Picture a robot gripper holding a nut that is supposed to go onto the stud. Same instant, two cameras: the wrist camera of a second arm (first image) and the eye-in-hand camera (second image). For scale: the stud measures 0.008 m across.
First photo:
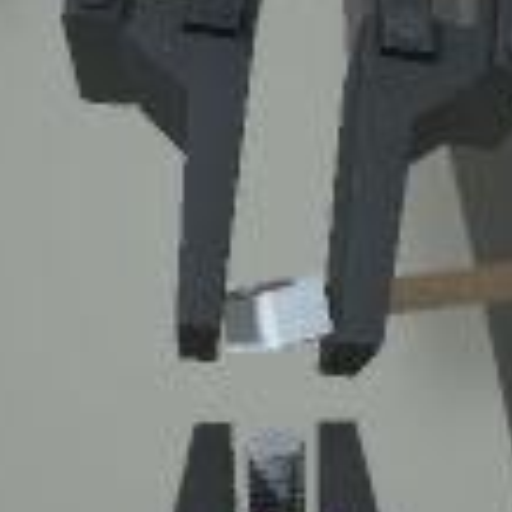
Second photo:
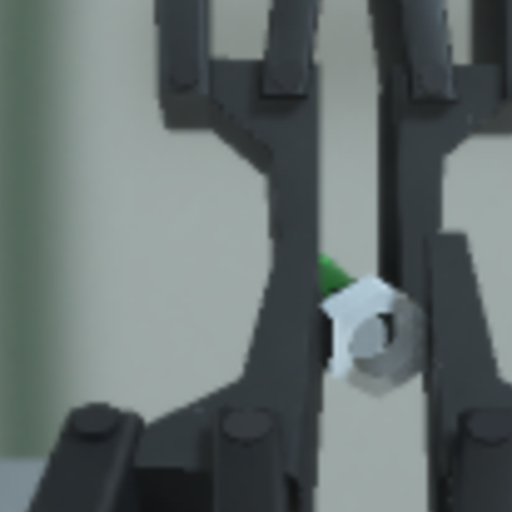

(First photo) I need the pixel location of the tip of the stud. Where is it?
(275, 440)
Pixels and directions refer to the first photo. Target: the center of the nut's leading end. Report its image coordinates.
(281, 339)
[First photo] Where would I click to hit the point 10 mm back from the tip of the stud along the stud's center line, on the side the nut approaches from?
(273, 370)
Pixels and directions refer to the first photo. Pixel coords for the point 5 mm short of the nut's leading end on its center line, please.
(273, 301)
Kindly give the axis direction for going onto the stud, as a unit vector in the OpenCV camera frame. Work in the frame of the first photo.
[0.02, 0.98, 0.21]
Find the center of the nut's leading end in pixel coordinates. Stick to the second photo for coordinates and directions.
(365, 328)
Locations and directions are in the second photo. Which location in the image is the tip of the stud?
(359, 335)
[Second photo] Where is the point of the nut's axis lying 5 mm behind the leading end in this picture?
(377, 340)
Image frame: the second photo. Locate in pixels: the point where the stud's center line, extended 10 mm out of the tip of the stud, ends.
(368, 346)
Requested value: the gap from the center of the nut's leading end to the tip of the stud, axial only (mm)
15.4 mm
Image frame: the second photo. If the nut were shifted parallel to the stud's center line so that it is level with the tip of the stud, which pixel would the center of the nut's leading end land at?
(351, 313)
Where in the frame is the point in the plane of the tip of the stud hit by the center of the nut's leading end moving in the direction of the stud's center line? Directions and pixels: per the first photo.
(284, 451)
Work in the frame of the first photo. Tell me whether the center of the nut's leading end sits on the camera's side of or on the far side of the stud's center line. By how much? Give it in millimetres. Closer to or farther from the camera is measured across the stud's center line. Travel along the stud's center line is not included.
Camera's side, 3.4 mm
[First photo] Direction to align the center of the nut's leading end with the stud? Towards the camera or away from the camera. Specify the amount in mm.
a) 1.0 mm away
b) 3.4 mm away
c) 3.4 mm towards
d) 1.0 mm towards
b
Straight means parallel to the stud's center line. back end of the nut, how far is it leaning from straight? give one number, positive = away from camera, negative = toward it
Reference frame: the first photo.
+11°
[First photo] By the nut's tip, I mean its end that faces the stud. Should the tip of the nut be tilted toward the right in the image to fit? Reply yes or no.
no
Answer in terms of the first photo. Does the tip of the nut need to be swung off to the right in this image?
No.
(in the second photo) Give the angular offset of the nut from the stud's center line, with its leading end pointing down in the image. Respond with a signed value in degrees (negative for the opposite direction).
-11
